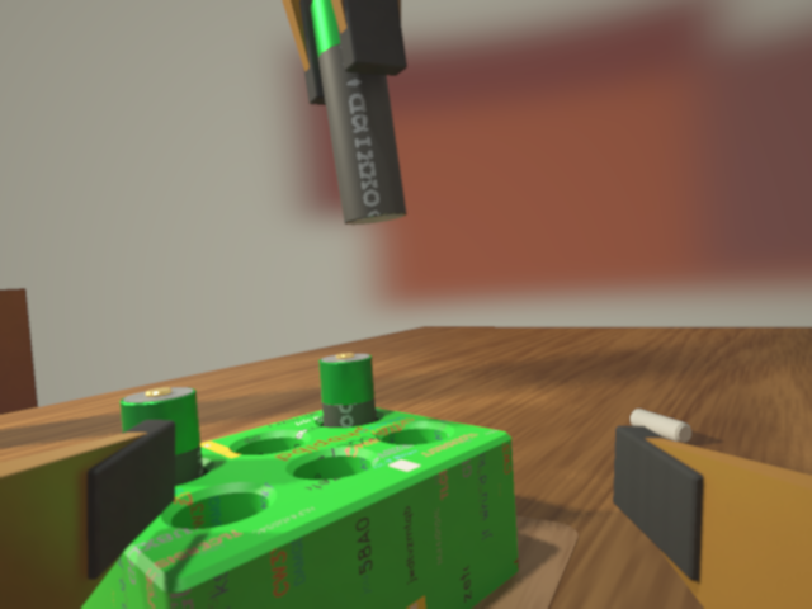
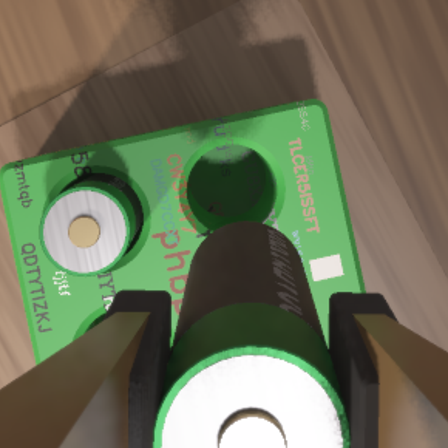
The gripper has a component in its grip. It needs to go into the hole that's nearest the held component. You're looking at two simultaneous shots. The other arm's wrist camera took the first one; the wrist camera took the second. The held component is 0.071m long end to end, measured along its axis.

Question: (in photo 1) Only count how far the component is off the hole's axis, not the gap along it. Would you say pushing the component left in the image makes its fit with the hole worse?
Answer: Yes
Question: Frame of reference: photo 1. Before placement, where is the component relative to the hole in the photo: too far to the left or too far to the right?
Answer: It's too far to the left.
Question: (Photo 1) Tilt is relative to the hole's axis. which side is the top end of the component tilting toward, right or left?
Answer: left
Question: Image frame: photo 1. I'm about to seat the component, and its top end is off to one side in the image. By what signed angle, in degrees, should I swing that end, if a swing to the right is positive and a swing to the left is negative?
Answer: 5°
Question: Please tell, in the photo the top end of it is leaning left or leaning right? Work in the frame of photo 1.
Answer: left
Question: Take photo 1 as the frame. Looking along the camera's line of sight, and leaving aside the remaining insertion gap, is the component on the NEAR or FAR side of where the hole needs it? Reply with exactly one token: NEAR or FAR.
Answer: NEAR
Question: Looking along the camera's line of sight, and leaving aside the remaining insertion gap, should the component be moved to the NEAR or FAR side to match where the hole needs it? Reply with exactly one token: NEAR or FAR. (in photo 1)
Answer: FAR
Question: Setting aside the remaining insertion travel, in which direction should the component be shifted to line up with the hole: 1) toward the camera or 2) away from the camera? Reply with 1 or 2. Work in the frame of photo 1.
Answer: 2
